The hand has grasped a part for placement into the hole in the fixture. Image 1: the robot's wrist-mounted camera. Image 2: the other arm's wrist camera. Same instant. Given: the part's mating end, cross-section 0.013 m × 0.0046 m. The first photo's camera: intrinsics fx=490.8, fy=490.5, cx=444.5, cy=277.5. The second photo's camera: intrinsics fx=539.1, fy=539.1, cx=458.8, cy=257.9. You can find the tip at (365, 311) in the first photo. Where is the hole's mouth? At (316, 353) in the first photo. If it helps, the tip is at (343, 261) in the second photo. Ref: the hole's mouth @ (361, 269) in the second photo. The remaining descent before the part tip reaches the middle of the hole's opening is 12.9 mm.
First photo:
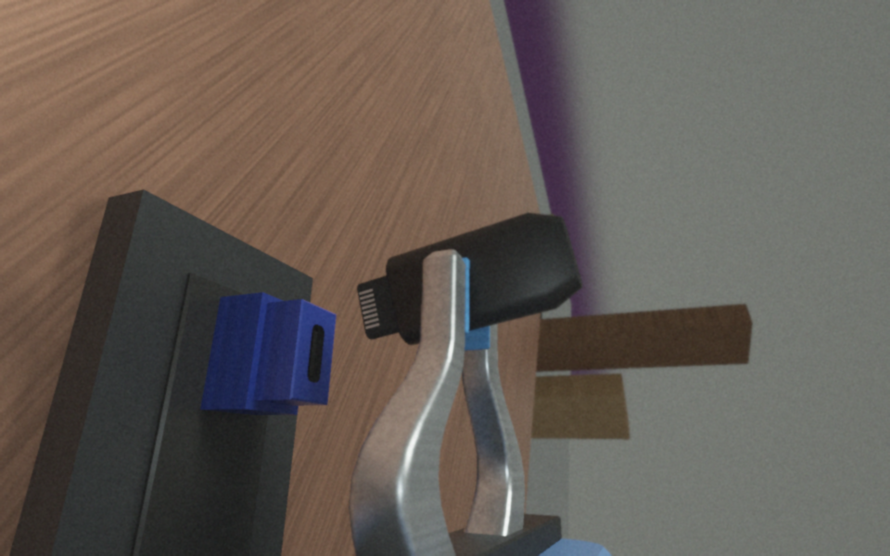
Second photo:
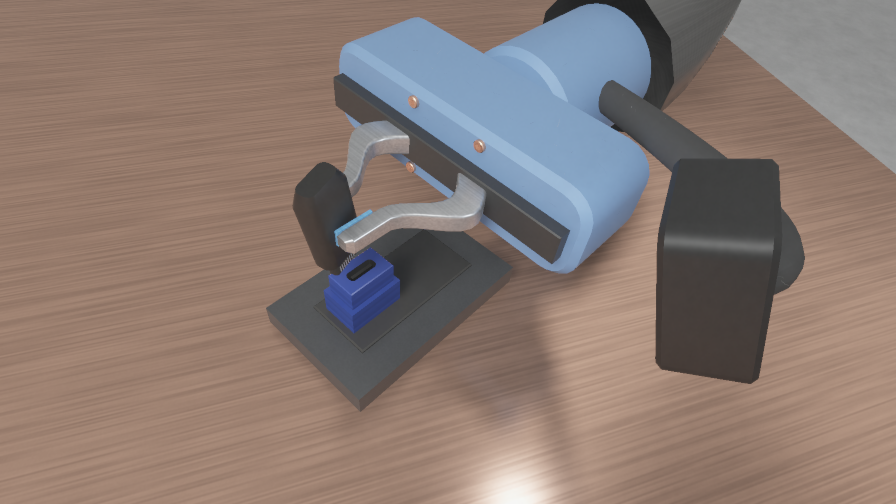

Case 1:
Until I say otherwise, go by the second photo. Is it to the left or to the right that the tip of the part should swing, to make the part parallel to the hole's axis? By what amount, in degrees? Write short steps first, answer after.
Tip at (343, 261)
30 mm back along its center line: (327, 214)
If it were straight, that would be at (336, 204)
The difference has a component of 10.0 px to the left
At about 3.09 px/mm, that's 10.0 / 3.09 = 3.2 mm
Its tail end leans asin(3.2 / 30) = 6° that way, so its tip points to the right
Answer: 6° left
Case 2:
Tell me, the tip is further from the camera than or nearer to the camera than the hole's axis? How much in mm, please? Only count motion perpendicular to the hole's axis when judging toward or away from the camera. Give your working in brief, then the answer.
The second photo: tip at (343, 261), hole at (361, 269)
The first photo: tip at (365, 311), hole at (316, 353)
Let g be the gap along the axis, d the offset away from the second photo's camera, and s the offset to the right in the second photo
s ≈ -6.6 mm
In the second photo it looks 3.6 mm out along the axis: 0.63 g + 0.77 d + 0.02 s = 3.6
In the first photo it looks -8.6 mm across the axis (down is positive): 0.75 d + 0.66 s = -8.6
Solving: g = 12.8 mm, d = -5.7 mm
Answer: 5.7 mm nearer
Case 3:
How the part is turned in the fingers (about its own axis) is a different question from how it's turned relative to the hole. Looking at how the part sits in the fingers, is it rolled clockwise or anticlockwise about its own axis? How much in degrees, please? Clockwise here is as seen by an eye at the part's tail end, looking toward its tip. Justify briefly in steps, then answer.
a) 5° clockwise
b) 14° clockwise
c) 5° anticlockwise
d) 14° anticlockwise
Across its tip, its midline runs from (332, 274) to (353, 249)
Square in the fingers, that would run from (329, 272) to (356, 251)
So it's rolled about 14° anticlockwise
Answer: d
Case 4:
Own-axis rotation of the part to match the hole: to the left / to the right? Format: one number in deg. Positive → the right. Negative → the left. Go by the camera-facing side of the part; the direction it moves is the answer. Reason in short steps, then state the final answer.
Across its tip, its midline runs from (332, 274) to (353, 249)
Matched to the hole, that would run from (329, 272) to (356, 251)
So it's rolled about 13° to the right
Answer: -13
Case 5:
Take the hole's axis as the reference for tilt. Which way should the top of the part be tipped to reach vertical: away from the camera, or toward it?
away
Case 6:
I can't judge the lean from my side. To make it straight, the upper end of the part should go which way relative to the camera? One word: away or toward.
away
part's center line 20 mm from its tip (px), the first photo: (445, 288)
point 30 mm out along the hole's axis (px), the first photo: (435, 345)
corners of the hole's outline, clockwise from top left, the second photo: (344, 275), (369, 257), (377, 264), (352, 282)
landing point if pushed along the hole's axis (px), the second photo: (345, 282)
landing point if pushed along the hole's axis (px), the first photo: (318, 316)
